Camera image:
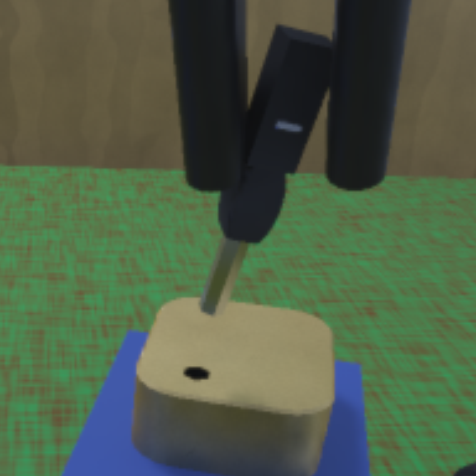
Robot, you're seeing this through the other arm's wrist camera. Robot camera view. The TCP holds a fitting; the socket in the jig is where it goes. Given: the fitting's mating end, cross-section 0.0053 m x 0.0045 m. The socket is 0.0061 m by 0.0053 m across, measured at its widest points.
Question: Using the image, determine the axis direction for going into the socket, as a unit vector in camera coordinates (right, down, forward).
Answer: [-0.05, 0.84, 0.54]
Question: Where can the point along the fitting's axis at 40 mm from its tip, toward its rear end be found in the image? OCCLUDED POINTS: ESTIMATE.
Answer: (286, 101)
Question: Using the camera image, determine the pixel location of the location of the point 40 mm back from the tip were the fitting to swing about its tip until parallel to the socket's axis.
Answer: (239, 89)
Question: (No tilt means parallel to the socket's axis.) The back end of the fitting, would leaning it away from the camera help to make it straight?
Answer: Yes
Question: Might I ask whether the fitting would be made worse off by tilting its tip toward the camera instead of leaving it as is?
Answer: No
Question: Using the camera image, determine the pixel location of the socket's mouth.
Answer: (196, 373)
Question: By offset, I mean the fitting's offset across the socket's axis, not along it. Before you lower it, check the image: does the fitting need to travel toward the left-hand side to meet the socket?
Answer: Yes
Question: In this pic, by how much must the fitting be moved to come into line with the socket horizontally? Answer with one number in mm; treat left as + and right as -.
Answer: +1.2 mm
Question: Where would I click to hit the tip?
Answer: (210, 309)
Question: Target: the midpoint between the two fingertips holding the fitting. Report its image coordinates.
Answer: (285, 146)
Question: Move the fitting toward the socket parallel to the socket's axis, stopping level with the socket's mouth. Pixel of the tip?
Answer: (202, 377)
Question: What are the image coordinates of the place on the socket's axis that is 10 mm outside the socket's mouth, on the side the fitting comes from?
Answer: (202, 329)
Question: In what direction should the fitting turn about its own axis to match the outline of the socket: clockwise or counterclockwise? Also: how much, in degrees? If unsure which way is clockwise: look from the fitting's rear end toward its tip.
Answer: Hard to tell from this view: somewhere between 29.0 deg clockwise and 13.0 deg counterclockwise. I'd look again from closer, or from another side.
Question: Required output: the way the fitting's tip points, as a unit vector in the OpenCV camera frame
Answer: [-0.23, 0.77, 0.60]
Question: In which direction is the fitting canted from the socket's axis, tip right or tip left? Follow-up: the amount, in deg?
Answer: Left, 11.1 deg
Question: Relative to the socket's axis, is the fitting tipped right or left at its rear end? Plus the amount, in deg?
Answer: Right, 11.1 deg
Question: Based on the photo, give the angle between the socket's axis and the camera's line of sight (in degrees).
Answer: 60.2 deg
